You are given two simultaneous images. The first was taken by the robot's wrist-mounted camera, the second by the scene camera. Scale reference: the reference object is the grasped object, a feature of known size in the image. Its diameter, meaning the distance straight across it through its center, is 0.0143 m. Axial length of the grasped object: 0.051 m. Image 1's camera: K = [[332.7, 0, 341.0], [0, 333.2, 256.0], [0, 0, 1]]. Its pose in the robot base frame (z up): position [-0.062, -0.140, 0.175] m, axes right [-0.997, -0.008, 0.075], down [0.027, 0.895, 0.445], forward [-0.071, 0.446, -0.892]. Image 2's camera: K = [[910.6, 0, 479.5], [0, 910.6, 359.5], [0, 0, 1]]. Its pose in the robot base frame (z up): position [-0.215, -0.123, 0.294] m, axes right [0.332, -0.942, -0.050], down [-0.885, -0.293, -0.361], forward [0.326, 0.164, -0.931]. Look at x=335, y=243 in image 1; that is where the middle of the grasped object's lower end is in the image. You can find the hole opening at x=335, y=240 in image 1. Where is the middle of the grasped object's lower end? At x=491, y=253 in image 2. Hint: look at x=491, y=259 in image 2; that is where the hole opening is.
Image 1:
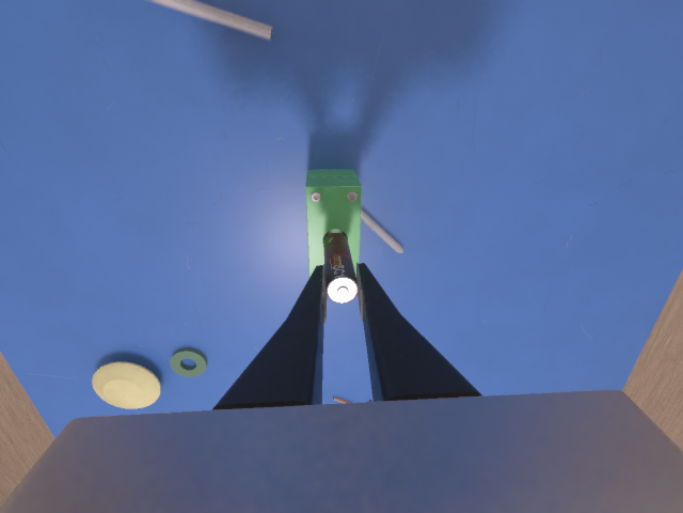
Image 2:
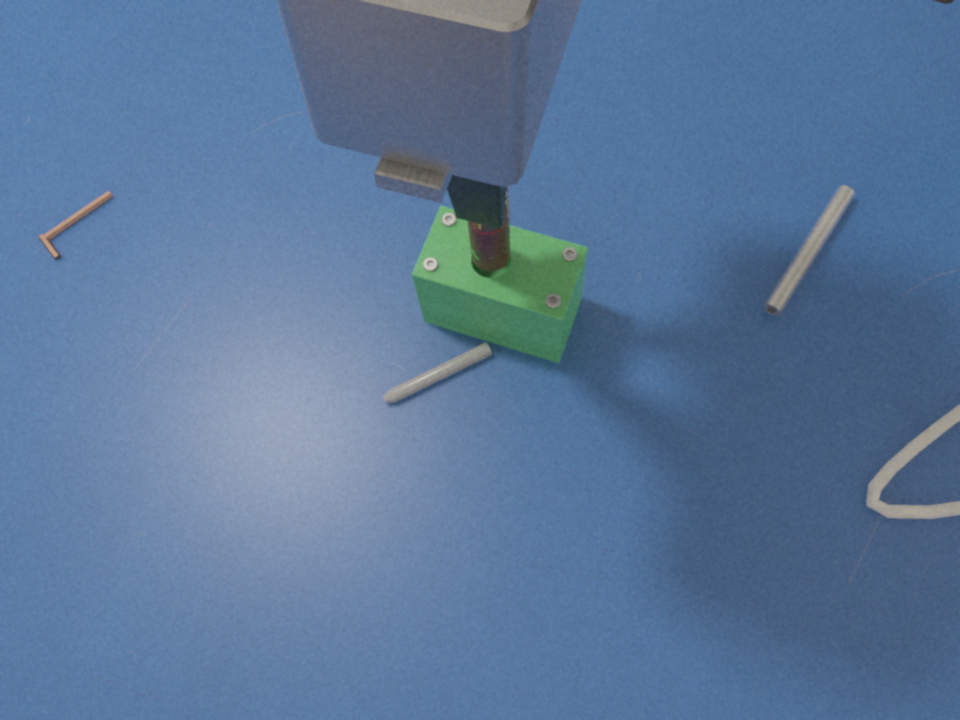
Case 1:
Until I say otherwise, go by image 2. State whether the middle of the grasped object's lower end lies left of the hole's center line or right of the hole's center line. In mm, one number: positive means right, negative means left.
0.2
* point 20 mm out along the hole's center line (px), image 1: x=337, y=256
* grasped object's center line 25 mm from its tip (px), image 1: x=338, y=264
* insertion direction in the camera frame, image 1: [-0.08, -0.45, 0.89]
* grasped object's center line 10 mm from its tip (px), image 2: x=489, y=240
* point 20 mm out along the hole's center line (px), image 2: x=488, y=233
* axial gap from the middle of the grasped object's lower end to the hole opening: 4.8 mm
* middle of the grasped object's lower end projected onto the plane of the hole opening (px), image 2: x=491, y=260
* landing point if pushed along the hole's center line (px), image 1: x=335, y=240
